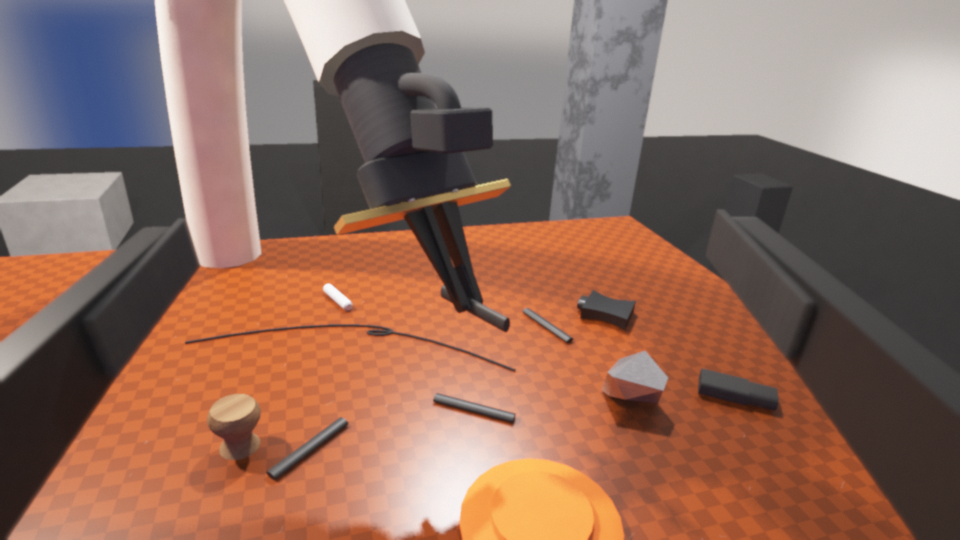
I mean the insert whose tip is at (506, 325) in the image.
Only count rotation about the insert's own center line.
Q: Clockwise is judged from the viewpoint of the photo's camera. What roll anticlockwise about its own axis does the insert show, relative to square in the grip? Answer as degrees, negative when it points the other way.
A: -8
